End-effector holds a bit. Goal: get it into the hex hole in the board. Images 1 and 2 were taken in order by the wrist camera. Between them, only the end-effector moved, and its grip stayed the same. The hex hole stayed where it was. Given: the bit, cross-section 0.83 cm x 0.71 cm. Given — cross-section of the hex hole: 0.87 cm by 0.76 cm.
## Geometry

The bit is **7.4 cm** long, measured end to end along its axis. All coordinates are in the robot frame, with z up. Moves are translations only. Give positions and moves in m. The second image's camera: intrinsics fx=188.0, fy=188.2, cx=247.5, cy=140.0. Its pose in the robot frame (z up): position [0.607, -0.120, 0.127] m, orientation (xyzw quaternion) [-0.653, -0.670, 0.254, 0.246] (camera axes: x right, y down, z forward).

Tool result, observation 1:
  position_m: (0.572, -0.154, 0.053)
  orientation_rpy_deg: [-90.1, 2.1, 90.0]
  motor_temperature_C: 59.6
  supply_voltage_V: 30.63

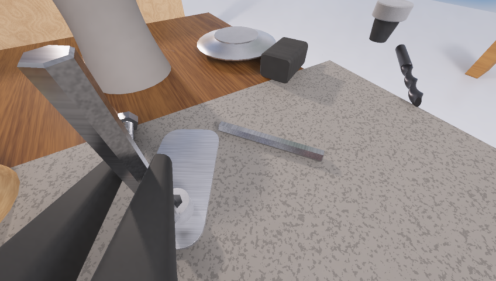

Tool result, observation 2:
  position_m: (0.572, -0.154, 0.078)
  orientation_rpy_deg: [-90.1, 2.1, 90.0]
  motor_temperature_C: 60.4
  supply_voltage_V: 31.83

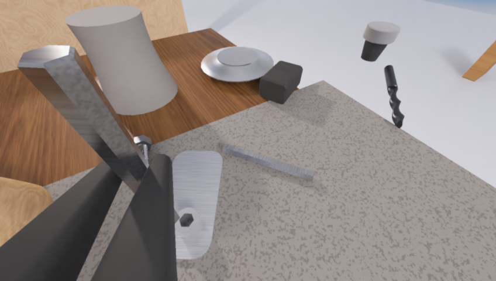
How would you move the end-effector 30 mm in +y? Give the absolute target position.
(0.572, -0.124, 0.078)
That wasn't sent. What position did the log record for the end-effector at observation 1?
(0.572, -0.154, 0.053)
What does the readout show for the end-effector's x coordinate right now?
0.572 m
